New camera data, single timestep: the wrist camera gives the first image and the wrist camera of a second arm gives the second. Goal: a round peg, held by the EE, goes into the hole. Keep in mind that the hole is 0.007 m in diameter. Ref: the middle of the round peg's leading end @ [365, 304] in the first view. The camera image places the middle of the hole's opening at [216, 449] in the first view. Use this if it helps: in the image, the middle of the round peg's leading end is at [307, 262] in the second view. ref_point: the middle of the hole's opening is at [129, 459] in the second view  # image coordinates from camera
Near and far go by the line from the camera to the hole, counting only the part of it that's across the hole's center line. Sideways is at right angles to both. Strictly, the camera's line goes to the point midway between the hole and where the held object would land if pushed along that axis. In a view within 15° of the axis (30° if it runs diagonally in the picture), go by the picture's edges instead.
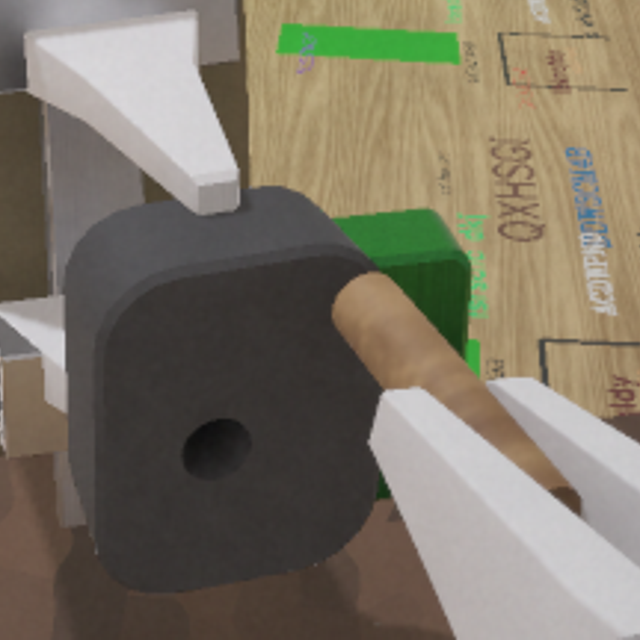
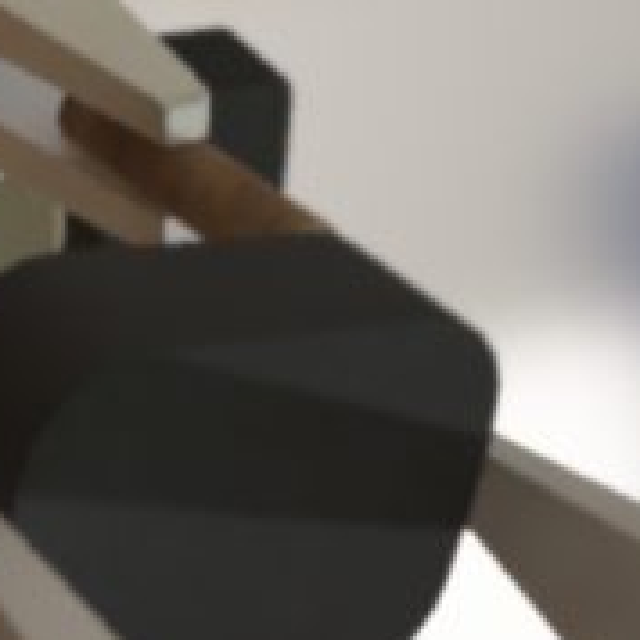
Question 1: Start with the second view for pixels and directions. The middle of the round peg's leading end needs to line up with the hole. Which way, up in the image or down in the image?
Down
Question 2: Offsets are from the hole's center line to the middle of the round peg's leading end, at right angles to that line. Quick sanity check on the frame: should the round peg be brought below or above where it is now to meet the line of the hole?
Below
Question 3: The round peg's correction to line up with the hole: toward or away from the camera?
Toward
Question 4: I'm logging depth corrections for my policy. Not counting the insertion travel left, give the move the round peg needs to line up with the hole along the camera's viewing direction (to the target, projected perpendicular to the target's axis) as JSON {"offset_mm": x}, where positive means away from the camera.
{"offset_mm": -2}
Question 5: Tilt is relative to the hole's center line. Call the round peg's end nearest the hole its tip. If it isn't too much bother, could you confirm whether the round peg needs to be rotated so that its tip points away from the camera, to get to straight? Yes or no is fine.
No
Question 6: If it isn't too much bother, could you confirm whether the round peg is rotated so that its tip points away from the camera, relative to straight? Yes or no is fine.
Yes
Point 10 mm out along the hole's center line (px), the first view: [245, 504]
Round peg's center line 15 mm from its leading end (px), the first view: [434, 389]
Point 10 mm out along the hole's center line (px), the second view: [77, 399]
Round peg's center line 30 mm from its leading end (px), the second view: [112, 126]
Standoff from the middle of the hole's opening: 2 mm
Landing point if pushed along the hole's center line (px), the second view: [322, 274]
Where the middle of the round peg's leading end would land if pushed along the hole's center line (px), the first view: [356, 294]
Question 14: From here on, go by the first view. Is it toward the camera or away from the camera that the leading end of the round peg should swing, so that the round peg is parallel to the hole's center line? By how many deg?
Away, 5.9°
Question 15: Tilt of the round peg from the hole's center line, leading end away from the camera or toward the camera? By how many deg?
Toward, 5.9°
